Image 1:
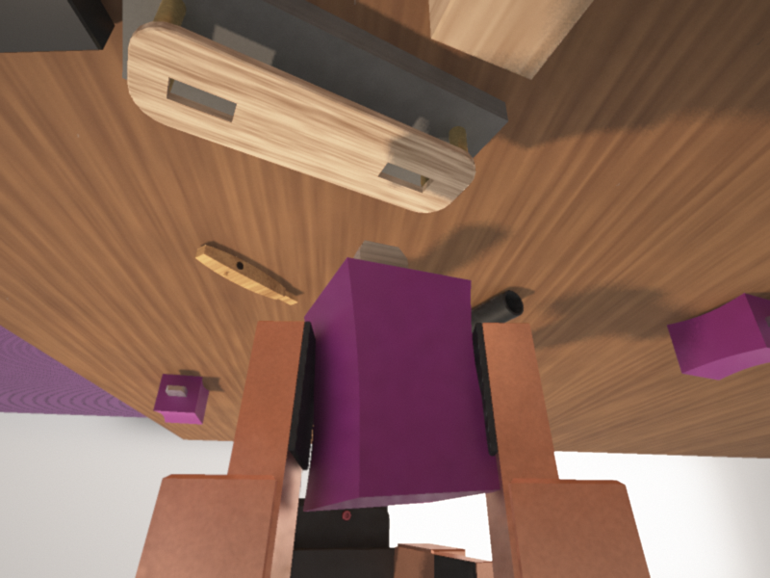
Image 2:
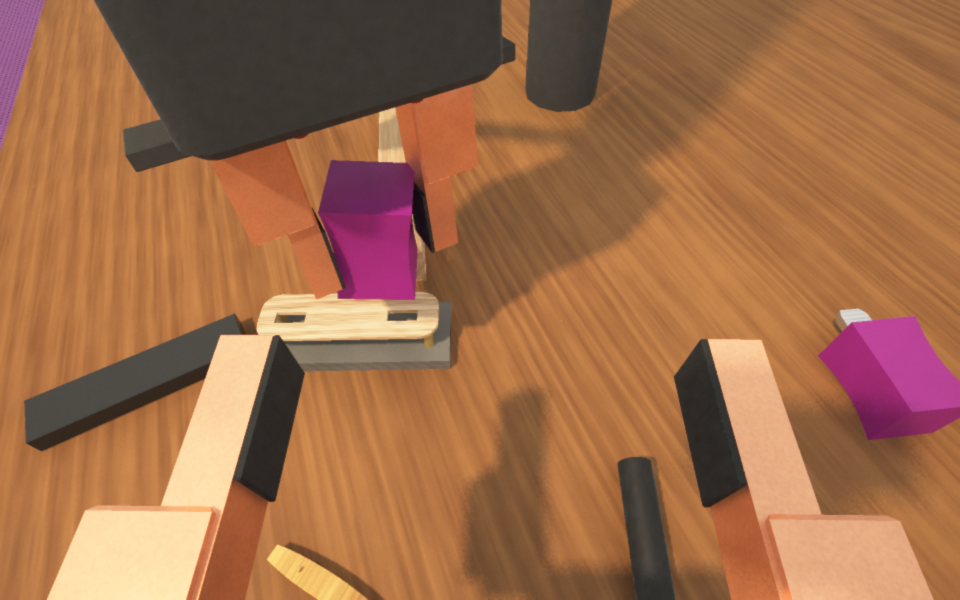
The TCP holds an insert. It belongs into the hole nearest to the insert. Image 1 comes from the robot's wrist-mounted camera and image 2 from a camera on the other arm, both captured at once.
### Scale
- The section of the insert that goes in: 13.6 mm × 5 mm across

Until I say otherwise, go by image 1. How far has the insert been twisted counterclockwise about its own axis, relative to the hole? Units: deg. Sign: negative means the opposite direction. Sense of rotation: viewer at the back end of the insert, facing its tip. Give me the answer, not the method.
+2

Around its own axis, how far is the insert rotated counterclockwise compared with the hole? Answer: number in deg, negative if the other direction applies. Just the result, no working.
+2

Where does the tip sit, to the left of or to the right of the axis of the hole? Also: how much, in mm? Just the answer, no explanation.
Left, 7.2 mm

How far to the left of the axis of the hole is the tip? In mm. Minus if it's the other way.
+7.2

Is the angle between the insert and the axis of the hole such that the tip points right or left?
Left

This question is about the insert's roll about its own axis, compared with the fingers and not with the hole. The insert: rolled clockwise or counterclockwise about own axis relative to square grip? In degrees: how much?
Clockwise, 26 degrees

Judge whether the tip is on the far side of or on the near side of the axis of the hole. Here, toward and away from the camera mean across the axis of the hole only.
Far side

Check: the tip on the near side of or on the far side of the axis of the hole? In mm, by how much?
Far side, 1.7 mm
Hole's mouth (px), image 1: (405, 178)
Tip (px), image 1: (378, 247)
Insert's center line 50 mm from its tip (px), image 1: (396, 445)
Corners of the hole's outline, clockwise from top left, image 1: (387, 162), (434, 180), (422, 193), (377, 176)
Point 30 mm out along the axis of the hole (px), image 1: (406, 269)
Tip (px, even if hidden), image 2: (382, 295)
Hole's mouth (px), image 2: (402, 315)
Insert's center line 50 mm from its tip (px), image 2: (372, 209)
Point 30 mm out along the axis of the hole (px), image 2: (393, 276)
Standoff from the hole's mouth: 22.3 mm
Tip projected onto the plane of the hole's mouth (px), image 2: (389, 323)
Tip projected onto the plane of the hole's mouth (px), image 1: (380, 182)

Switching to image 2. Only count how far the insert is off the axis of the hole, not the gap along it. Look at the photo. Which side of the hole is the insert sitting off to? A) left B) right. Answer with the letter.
A

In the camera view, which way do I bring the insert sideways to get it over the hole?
To the right

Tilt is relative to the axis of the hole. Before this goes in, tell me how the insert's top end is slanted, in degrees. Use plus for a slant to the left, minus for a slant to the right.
-5°

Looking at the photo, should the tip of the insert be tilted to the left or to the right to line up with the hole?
To the right.
